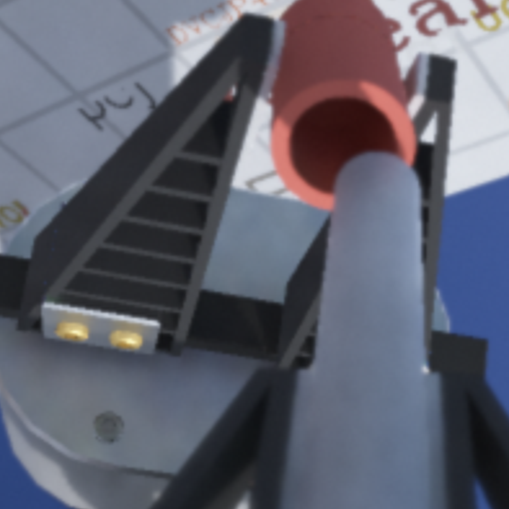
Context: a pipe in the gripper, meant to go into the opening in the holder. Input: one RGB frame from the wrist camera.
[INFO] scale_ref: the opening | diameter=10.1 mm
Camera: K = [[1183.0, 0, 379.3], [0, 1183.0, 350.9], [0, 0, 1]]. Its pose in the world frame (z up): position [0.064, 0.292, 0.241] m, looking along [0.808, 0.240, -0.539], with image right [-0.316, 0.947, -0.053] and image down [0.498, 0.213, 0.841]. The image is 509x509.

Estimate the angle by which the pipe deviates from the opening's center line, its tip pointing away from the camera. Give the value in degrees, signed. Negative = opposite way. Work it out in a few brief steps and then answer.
If it were straight, the pipe would be seen about 29° from end-on
It's seen about 24° from end-on
Its back end leans 29 - 24 = 5° toward the camera, so its tip points away from the camera
=> 5

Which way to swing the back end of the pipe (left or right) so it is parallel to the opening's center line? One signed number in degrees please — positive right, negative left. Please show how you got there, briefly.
Tip at [377, 191]
30 mm back along its center line: [369, 368]
If it were straight, that would be at [405, 395]
The difference has a component of 32.9 px left
At about 14.14 px/mm, that's 32.9 / 14.14 = 2.3 mm
Its back end leans asin(2.3 / 30) = 4° that way, so its tip points right
=> 4

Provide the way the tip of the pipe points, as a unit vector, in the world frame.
[0.42, 0.11, -0.90]

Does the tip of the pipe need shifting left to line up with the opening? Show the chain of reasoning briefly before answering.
Tip at [377, 191], opening at [343, 147]
Gap along the axis ≈ 2.8 mm
Pushed straight in, it lands at [375, 177]
Its miss has a component of 28.2 px right
Scale that way ≈ 10.79 px/mm
Offset = 28.2 / 10.79 = 2.6 mm
=> yes

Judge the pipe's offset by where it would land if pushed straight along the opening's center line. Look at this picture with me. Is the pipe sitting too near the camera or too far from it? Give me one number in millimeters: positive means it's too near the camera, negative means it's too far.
-3.5 mm

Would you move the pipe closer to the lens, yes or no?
Yes

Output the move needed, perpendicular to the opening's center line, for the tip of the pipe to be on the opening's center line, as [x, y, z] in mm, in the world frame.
[-1.9, -3.8, -0.8]

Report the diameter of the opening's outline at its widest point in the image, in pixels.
110 px

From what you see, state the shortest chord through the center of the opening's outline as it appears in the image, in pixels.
99 px

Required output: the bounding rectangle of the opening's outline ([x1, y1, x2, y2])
[287, 96, 397, 196]
